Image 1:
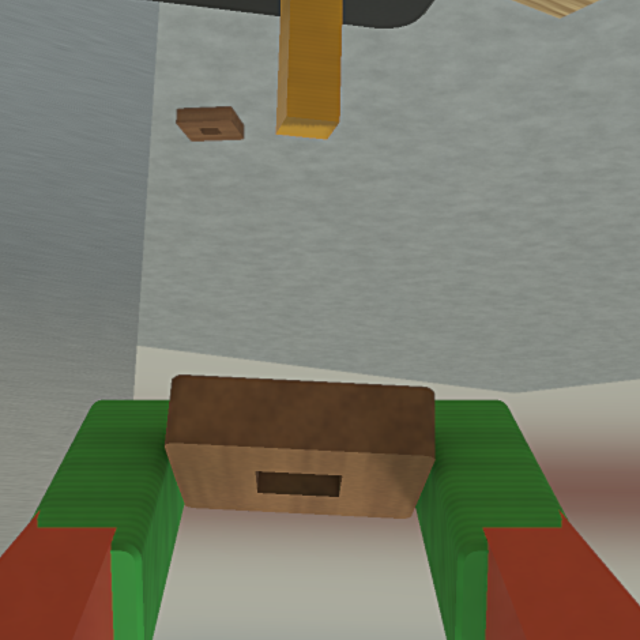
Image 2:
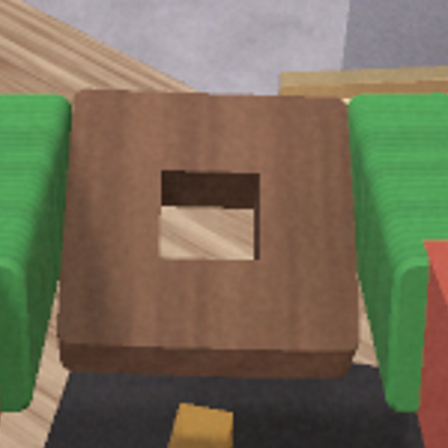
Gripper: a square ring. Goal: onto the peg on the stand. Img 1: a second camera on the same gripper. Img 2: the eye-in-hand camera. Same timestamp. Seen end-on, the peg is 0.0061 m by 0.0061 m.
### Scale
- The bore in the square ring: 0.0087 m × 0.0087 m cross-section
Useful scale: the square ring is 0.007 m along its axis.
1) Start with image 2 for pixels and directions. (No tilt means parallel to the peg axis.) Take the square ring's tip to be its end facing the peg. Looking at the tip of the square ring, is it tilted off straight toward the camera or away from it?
Away
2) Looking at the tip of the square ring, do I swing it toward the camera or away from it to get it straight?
Toward
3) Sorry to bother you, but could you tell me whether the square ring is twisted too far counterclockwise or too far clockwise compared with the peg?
Counterclockwise
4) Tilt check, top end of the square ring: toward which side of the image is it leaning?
Right
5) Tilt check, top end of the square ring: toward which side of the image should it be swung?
Left
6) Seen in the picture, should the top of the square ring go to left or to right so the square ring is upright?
left
